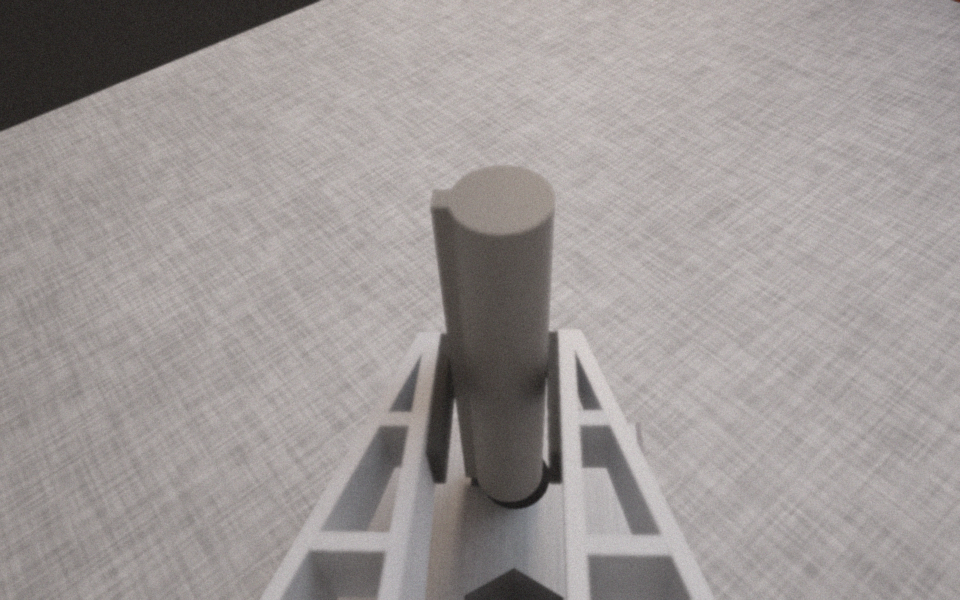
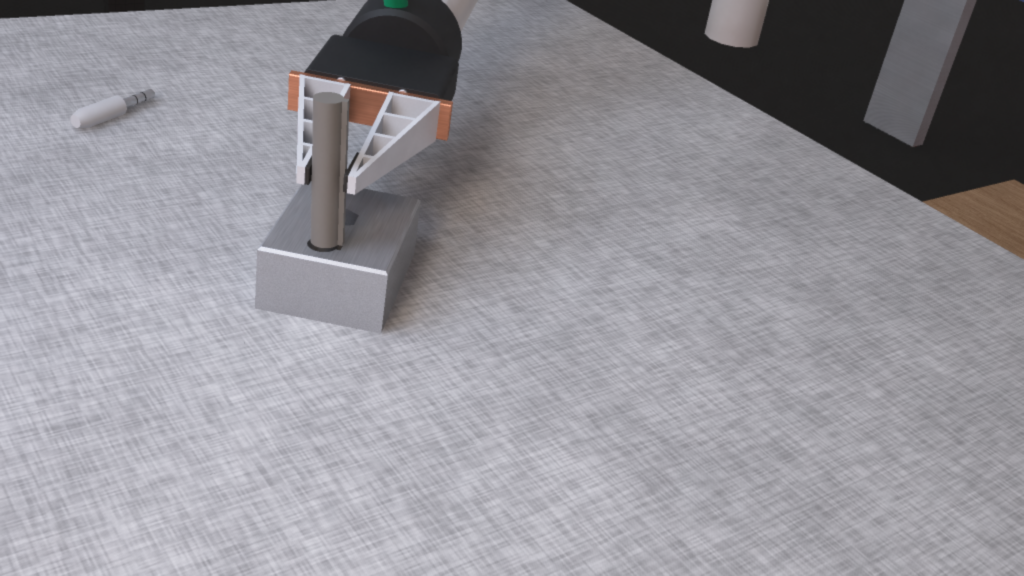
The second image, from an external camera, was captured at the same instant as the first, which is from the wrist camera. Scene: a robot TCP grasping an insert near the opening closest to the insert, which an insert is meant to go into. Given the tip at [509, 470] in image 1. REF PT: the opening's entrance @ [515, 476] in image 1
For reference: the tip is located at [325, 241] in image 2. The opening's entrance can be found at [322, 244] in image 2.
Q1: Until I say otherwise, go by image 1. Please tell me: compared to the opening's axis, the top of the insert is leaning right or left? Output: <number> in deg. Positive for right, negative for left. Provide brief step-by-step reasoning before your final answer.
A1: Tip at [509, 470]
50 mm back along its center line: [505, 323]
If it were straight, that would be at [490, 323]
The difference has a component of 14.0 px right
At about 6.16 px/mm, that's 14.0 / 6.16 = 2.3 mm
Its top leans asin(2.3 / 50) = 3° that way, so its tip points left
So: 3

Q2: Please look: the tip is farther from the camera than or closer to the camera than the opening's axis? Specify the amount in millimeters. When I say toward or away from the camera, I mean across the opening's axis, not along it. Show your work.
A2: Image 1: tip at [509, 470], opening at [515, 476]
Image 2: tip at [325, 241], opening at [322, 244]
Let g be the gap along the axis, d the offset away from image 1's camera, and s the offset to the right in image 1
s ≈ -1.2 mm
In image 1 it looks 1.4 mm out along the axis: 0.46 g + 0.89 d + 0.01 s = 1.4
In image 2 it looks 1.8 mm out along the axis: 0.86 g - 0.5 d + 0.05 s = 1.8
Solving: g = 2.4 mm, d = 0.4 mm
So: farther, 0.4 mm

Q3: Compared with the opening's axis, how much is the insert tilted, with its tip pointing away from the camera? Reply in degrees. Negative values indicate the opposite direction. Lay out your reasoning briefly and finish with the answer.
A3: If it were straight, the insert would be seen about 28° from end-on
It's seen about 28° from end-on
Its top leans 28 - 28 = 0°
So: 0

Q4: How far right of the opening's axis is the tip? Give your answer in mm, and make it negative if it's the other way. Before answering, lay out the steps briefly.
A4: Tip at [509, 470], opening at [515, 476]
Gap along the axis ≈ 2.3 mm
Pushed straight in, it lands at [509, 475]
Its miss has a component of 5.6 px left
Scale that way ≈ 4.55 px/mm
Offset = 5.6 / 4.55 = 1.2 mm
So: -1.2
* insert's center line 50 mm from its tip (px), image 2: [327, 149]
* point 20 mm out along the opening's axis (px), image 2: [325, 209]
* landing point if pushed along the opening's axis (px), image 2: [324, 245]

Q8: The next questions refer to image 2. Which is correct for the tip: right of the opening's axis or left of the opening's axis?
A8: right

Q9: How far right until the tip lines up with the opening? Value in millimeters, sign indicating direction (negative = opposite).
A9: -1.2
